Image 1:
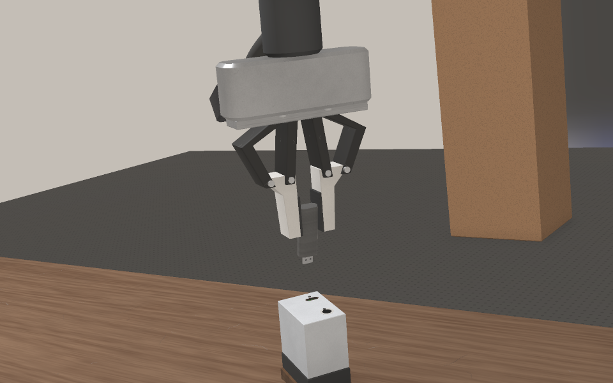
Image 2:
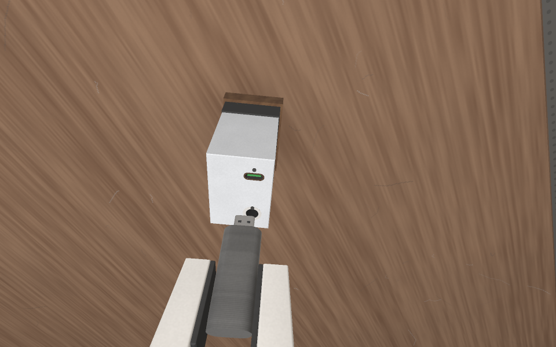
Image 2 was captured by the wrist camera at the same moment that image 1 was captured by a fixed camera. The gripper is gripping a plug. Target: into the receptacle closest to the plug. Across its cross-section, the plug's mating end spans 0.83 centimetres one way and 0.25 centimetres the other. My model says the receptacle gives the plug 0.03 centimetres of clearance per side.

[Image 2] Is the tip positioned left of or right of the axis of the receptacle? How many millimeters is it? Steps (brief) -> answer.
Tip at [245, 216], receptacle at [253, 176]
Gap along the axis ≈ 28.8 mm
Pushed straight in, it lands at [252, 174]
Its miss has a component of 1.9 px left
Scale that way ≈ 2.05 px/mm
Offset = 1.9 / 2.05 = 0.9 mm
Answer: left, 0.9 mm
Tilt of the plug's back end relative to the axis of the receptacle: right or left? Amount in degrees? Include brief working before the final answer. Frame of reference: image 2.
Tip at [245, 216]
30 mm back along its center line: [235, 285]
If it were straight, that would be at [234, 279]
The difference has a component of 2.2 px right
At about 2.87 px/mm, that's 2.2 / 2.87 = 0.8 mm
Its back end leans asin(0.8 / 30) = 2° that way, so its tip points left
Answer: right, 2°
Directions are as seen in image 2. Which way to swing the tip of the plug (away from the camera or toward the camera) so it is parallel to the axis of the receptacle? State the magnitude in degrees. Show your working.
Tip at [245, 216]
30 mm back along its center line: [235, 285]
If it were straight, that would be at [234, 279]
The difference has a component of 6.8 px away from the camera
At about 1.64 px/mm, that's 6.8 / 1.64 = 4.1 mm
Its back end leans asin(4.1 / 30) = 8° that way, so its tip points toward the camera
Answer: away, 8°
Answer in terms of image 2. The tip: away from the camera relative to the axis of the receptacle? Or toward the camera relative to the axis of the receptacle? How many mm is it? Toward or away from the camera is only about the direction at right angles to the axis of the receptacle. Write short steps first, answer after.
Image 2: tip at [245, 216], receptacle at [253, 176]
Image 1: tip at [307, 262], receptacle at [311, 298]
Let g be the gap along the axis, d the offset away from image 2's camera, and s the offset to the right in image 2
s ≈ -0.9 mm
In image 2 it looks 17.2 mm out along the axis: 0.63 g + 0.78 d = 17.2
In image 1 it looks 26.6 mm out along the axis: 0.91 g - 0.39 d + 0.13 s = 26.6
Solving: g = 28.8 mm, d = -1.2 mm
Answer: toward, 1.2 mm
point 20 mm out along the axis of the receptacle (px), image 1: [310, 274]
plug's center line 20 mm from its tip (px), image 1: [307, 238]
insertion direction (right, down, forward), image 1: [0.07, 0.95, 0.29]
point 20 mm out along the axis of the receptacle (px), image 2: [249, 204]
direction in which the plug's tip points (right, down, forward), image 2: [0.04, -0.72, 0.70]
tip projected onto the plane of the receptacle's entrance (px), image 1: [310, 298]
